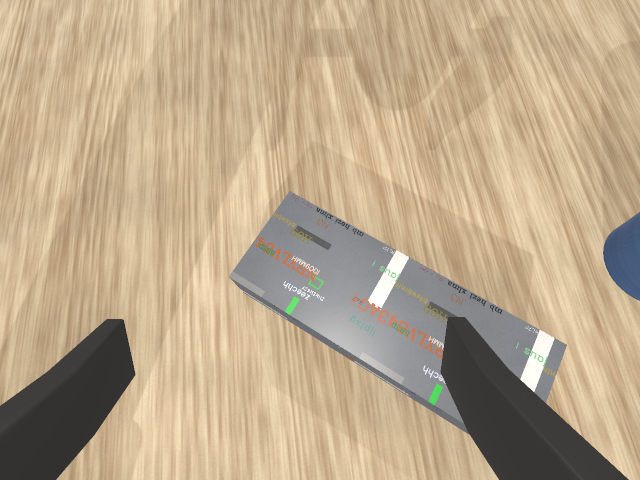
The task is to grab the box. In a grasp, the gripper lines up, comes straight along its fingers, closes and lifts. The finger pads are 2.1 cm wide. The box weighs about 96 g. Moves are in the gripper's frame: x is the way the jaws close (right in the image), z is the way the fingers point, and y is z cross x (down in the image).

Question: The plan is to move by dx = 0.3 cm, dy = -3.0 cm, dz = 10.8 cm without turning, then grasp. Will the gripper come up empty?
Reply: Yes.
